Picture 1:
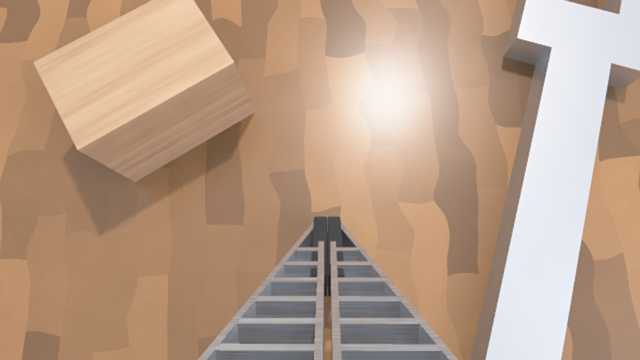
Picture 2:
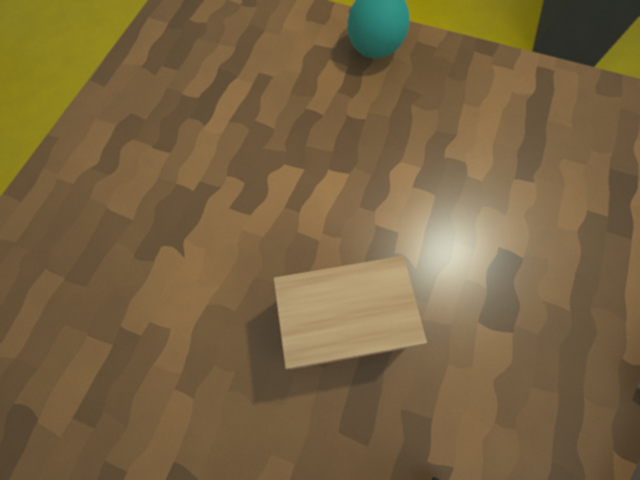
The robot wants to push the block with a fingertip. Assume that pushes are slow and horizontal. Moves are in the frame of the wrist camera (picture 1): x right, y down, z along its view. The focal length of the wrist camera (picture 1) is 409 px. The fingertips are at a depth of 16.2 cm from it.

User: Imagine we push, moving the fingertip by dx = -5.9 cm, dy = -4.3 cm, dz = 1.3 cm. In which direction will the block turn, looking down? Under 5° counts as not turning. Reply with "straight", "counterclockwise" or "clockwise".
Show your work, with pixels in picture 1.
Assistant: The push goes from (327, 226) to (189, 122).
In picture 1, it goes mostly left.
The center of mass is at (157, 90). Projected to the push's height, it's at (170, 106).
The push's line passes through the center of mass.
Pushing left, through the center of mass, slides it with almost no turn.
Answer: straight
